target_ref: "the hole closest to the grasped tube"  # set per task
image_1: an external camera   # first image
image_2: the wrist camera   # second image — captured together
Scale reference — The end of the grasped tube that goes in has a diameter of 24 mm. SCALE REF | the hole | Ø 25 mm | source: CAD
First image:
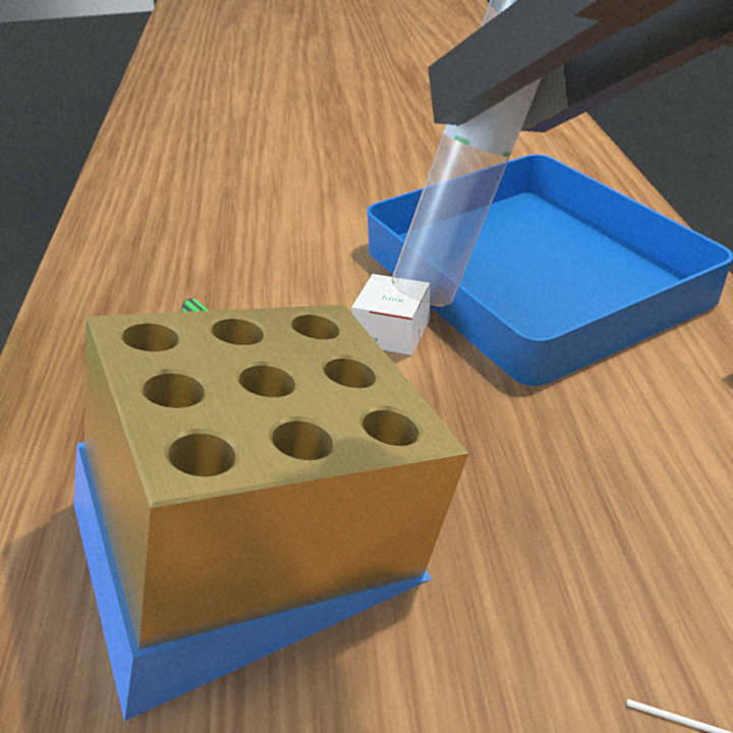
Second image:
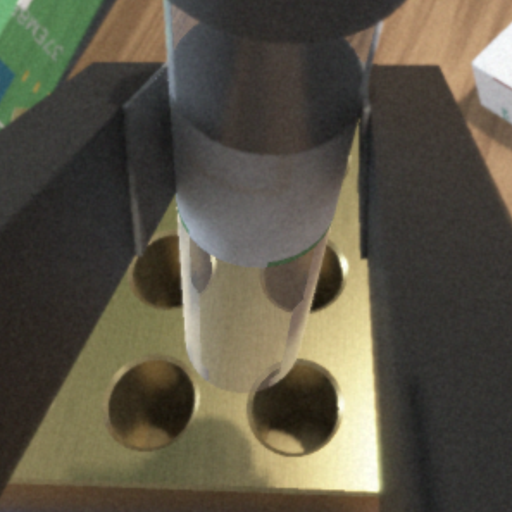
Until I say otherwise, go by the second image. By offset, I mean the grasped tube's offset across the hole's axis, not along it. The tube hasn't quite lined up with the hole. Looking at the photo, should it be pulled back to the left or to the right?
It should be pulled back to the right.

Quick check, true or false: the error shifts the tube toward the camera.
True

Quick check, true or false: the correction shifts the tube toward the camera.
False

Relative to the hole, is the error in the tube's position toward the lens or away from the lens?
Toward the lens

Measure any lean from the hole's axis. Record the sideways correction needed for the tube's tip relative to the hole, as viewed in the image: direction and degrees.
Right, 8°

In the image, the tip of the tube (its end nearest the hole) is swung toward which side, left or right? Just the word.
left
